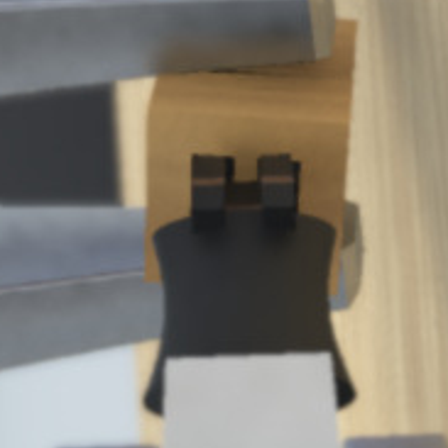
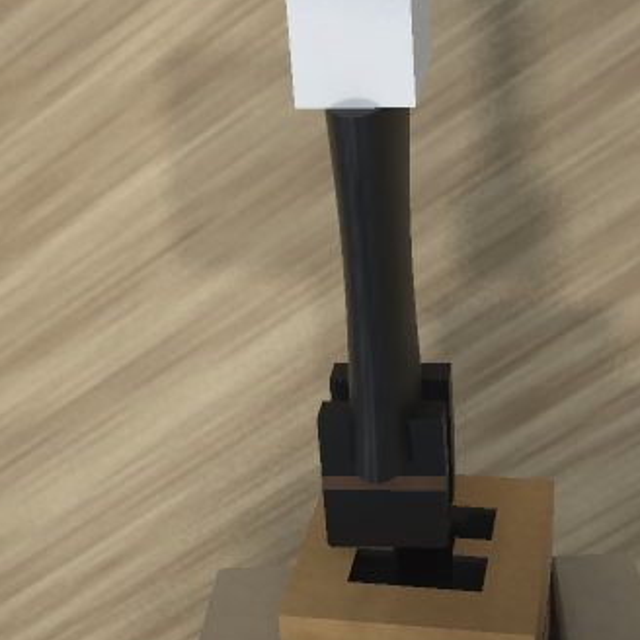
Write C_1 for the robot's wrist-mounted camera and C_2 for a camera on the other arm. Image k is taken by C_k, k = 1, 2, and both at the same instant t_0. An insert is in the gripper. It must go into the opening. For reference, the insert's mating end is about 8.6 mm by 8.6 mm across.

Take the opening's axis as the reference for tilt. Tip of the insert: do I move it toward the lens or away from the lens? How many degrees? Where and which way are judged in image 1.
Toward the lens, 3°

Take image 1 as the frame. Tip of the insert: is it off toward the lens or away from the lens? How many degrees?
Away from the lens, 3°

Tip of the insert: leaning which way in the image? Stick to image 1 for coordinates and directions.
Left

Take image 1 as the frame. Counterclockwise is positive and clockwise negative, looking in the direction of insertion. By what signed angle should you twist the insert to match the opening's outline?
-4°

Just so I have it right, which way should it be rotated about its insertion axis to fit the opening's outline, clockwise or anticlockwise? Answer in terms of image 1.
Clockwise

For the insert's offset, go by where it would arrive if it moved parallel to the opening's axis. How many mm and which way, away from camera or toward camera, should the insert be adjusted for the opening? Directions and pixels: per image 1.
2.2 mm away from the camera.

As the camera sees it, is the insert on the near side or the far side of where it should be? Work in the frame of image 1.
the near side
